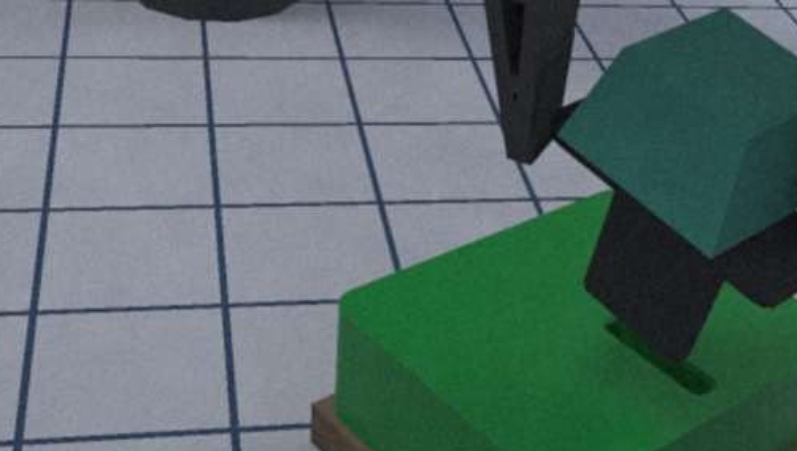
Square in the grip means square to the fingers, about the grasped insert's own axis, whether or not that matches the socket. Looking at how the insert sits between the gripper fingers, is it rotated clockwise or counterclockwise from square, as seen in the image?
Clockwise
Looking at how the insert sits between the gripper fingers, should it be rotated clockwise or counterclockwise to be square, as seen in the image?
Counterclockwise
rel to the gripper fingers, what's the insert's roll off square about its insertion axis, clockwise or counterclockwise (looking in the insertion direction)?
clockwise
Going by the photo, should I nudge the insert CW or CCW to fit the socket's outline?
Nudge it 2° CW.
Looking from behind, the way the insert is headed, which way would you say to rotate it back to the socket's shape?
Clockwise.
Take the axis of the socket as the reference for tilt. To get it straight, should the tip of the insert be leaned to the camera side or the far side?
Lean it 7° to the camera side.
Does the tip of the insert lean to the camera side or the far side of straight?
It leans to the far side, by 7°.
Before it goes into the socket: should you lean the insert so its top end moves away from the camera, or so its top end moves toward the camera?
away
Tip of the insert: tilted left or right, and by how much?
Left by 6°
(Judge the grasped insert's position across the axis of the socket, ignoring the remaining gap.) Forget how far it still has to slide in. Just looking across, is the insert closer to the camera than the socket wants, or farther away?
closer
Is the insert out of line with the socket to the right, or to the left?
left
